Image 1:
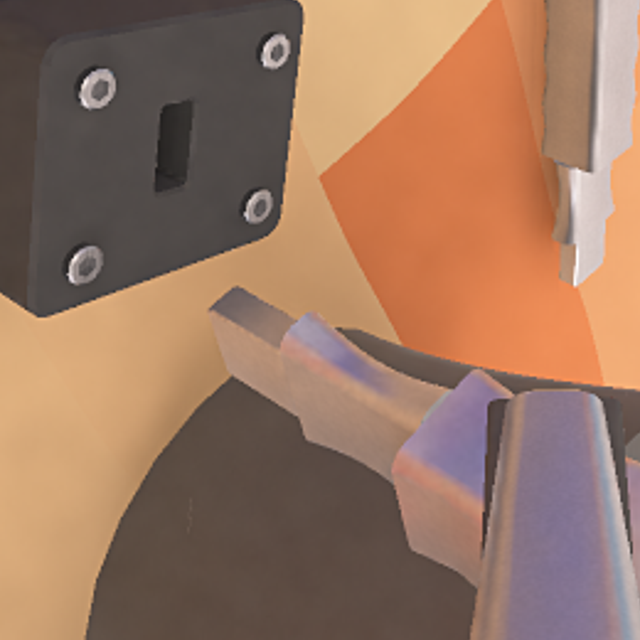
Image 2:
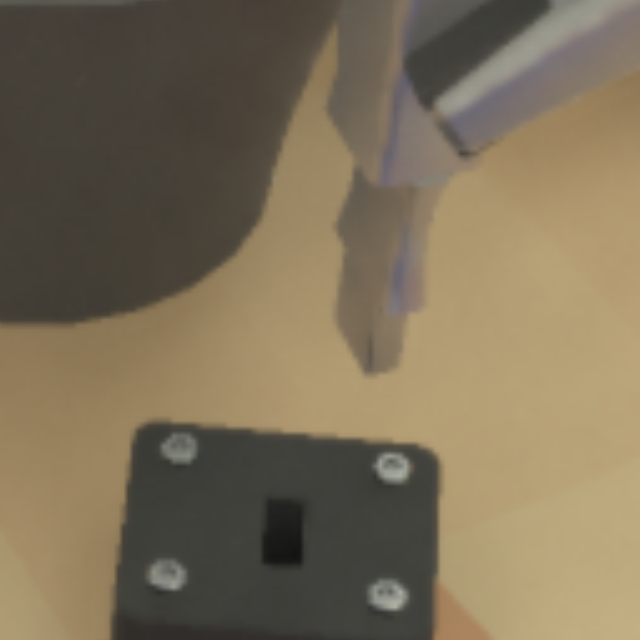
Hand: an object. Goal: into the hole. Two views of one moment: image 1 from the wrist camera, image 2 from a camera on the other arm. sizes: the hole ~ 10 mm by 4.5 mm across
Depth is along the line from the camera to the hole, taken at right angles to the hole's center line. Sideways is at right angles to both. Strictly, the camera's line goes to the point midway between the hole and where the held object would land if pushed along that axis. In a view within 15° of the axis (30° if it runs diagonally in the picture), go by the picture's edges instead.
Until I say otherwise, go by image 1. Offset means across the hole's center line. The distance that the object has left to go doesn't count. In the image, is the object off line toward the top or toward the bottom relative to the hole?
Toward the bottom

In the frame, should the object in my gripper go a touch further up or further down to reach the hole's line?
up

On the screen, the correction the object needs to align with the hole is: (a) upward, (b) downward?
(a) upward

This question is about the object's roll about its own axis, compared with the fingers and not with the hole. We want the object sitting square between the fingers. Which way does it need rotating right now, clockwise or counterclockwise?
It needs rotating clockwise, by 7°.

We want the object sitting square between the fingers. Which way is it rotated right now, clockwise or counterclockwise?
Right now it's rotated counterclockwise, by 7°.

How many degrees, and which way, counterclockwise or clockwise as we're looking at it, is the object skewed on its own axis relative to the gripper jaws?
7 degrees counterclockwise

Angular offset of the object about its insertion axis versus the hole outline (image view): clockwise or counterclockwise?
counterclockwise

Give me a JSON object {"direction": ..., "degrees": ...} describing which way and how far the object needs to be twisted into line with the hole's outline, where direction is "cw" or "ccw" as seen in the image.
{"direction": "cw", "degrees": 24}
